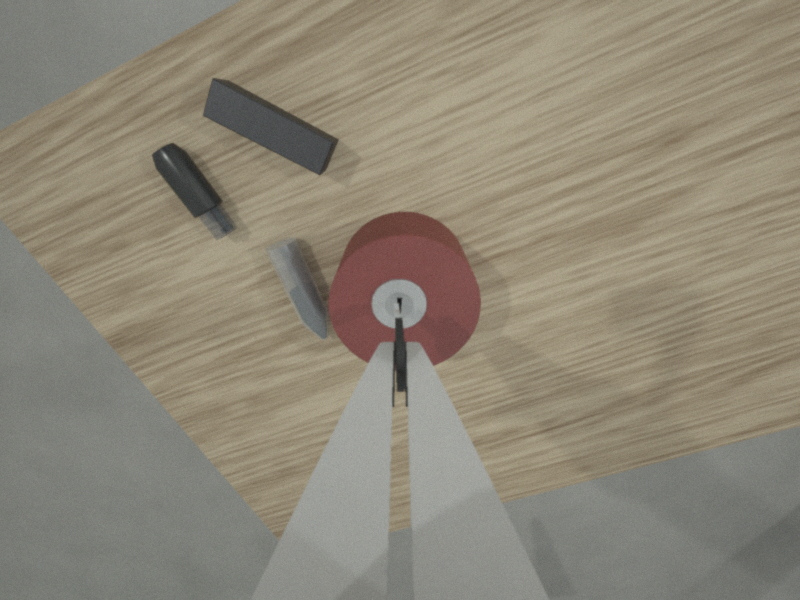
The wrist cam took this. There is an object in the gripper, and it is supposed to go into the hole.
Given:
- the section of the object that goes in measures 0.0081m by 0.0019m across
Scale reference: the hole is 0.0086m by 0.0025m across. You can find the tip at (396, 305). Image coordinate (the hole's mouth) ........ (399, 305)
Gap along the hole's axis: 7 mm
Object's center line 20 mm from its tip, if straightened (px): (396, 327)
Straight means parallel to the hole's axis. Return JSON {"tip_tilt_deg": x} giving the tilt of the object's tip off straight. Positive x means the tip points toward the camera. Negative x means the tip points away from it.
{"tip_tilt_deg": 5}
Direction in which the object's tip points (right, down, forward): [-0.04, -0.52, 0.86]
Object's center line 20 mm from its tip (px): (398, 330)
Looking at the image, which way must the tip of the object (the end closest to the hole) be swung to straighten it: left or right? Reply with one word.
right
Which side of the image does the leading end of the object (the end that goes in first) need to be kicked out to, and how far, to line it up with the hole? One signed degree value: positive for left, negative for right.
-2°
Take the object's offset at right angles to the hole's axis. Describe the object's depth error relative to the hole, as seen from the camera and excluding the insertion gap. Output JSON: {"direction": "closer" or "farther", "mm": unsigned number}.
{"direction": "closer", "mm": 3}
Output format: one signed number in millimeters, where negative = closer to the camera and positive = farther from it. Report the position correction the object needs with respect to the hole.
3
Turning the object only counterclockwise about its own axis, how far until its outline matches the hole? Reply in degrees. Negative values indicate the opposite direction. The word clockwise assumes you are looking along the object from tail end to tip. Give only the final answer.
-4
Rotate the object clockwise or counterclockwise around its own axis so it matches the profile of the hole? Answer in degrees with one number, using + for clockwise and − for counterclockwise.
+4
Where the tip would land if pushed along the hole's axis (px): (396, 299)
